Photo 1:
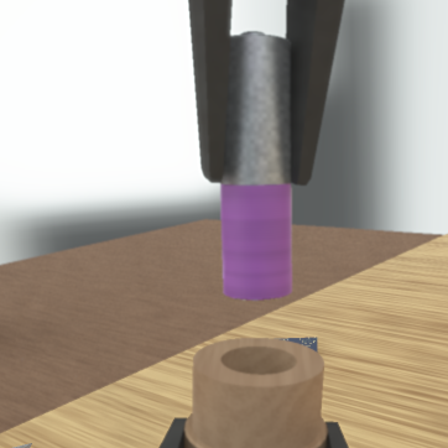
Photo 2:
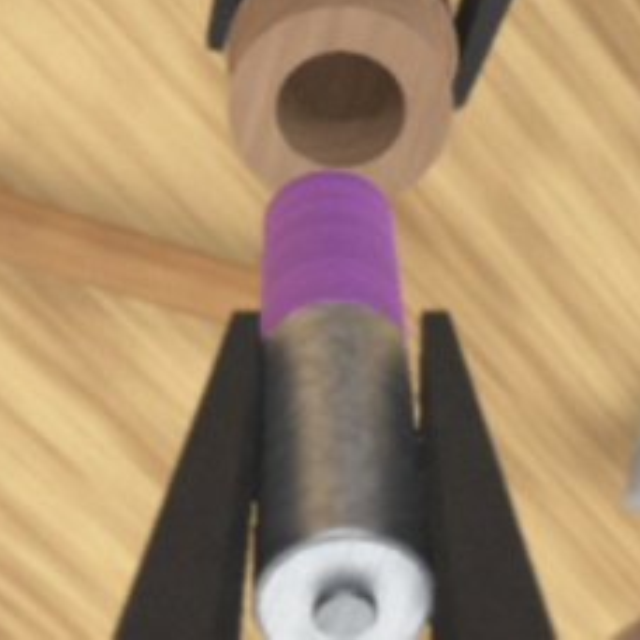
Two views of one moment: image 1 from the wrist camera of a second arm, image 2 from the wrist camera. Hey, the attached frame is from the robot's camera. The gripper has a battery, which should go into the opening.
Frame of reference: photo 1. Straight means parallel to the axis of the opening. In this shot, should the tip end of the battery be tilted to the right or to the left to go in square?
It should be tilted to the left.

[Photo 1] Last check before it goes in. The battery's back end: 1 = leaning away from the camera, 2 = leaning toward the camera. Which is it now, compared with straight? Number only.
1

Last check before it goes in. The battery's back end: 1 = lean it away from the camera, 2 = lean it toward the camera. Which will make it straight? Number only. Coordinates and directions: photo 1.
2

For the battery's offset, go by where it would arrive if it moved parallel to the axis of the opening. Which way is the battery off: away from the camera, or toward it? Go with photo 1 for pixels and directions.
away

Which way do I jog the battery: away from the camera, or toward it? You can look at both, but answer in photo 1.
toward

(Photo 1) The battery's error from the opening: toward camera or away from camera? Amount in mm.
Away from camera, 7.9 mm.

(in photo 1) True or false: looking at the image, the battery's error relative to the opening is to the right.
False

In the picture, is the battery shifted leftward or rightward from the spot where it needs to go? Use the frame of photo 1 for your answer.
It's shifted leftward.
